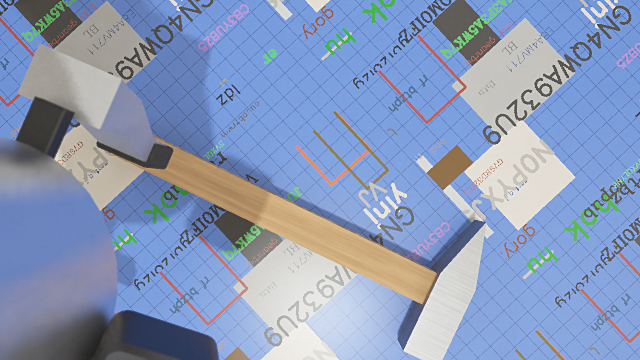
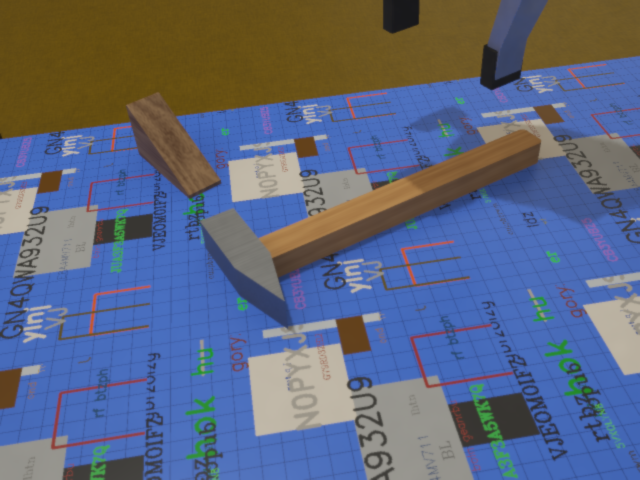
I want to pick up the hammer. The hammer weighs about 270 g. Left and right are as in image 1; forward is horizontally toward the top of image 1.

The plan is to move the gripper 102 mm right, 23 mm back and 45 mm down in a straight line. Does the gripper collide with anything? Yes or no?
No
